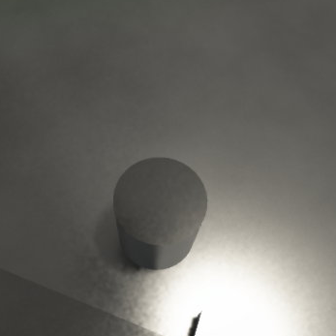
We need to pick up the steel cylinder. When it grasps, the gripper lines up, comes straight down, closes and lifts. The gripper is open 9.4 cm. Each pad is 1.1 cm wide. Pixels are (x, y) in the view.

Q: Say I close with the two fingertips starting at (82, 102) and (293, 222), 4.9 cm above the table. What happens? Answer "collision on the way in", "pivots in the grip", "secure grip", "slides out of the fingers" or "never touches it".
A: never touches it
